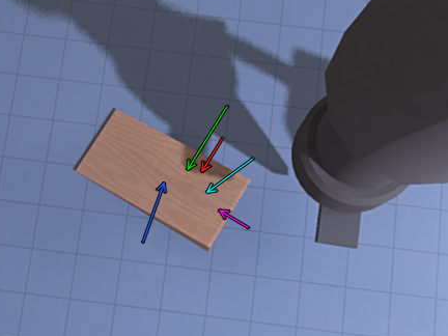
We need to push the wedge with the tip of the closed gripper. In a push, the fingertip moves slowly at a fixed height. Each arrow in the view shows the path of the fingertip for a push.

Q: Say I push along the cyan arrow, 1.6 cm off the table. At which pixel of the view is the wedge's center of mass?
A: [178, 187]

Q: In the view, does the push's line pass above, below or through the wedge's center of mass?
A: Below it

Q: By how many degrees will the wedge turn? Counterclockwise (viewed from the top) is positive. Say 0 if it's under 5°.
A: -16
